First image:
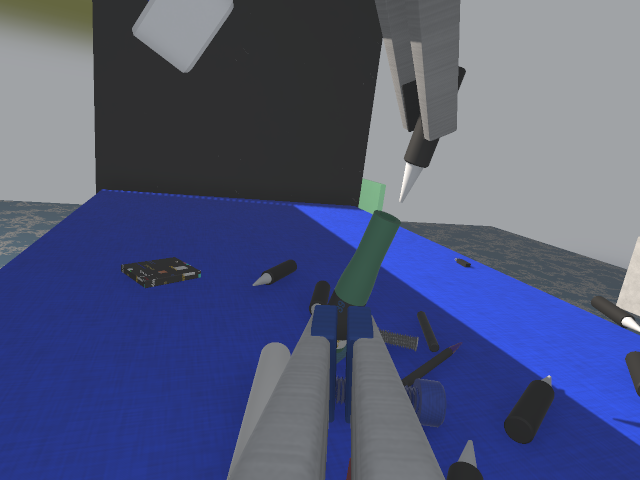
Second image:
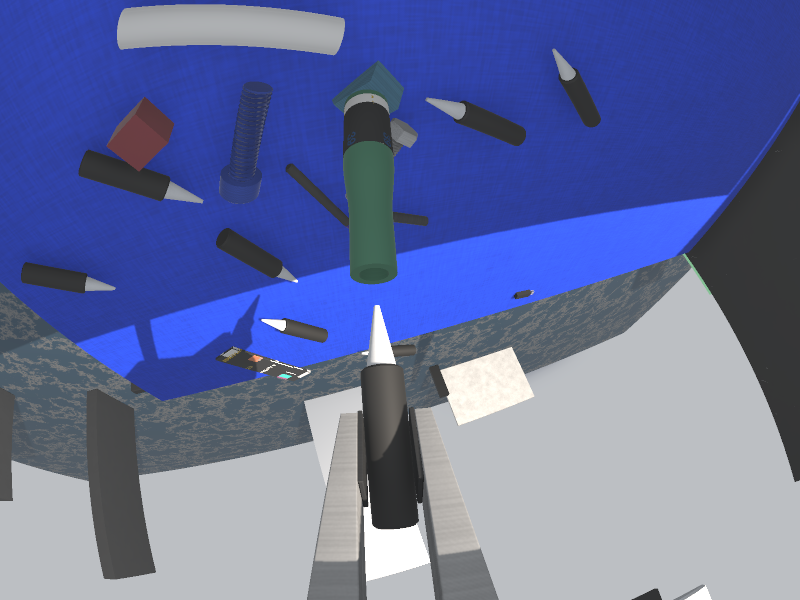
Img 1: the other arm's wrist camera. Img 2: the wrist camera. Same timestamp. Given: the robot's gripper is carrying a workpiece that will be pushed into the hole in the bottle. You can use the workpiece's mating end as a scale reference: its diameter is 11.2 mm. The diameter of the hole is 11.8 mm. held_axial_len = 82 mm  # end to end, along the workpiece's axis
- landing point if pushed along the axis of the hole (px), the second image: (375, 279)
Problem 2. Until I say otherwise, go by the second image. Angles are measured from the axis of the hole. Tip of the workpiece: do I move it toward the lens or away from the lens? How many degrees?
Toward the lens, 5°
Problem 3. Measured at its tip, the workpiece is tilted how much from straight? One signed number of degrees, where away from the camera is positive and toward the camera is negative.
+5°
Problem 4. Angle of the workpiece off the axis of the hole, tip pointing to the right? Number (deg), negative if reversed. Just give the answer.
-1
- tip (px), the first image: (400, 202)
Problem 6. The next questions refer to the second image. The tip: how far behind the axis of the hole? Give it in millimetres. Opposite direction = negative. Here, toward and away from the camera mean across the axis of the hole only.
5
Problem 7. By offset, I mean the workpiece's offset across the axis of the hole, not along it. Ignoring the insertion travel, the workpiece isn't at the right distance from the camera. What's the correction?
Bring it closer to the camera.
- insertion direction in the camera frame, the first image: [-0.35, 0.86, 0.37]
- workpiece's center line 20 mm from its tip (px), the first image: (412, 172)
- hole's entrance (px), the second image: (373, 274)
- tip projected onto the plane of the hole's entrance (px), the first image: (393, 218)
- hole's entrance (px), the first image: (387, 216)
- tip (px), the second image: (376, 306)
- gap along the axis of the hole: 12 mm
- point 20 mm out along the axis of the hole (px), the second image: (376, 323)
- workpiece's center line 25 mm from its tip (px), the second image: (381, 368)
